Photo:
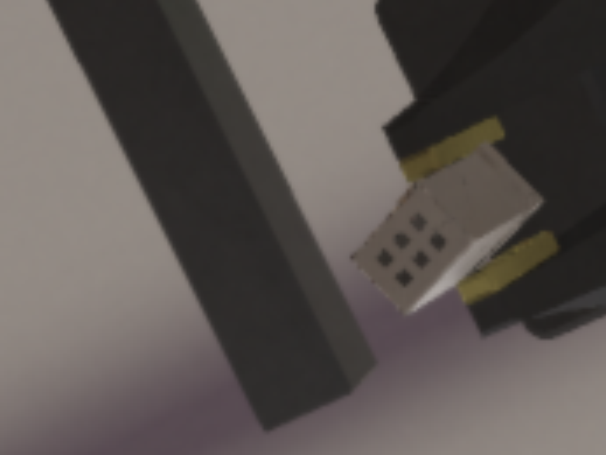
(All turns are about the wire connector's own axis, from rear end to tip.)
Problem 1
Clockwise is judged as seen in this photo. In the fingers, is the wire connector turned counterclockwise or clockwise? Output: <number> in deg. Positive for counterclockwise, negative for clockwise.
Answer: 20.5
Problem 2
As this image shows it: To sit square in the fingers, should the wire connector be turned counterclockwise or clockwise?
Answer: clockwise
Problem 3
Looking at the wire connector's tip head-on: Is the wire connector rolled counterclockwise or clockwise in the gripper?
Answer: counterclockwise
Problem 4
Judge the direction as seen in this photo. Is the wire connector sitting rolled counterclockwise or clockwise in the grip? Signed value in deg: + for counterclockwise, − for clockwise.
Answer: 20.5
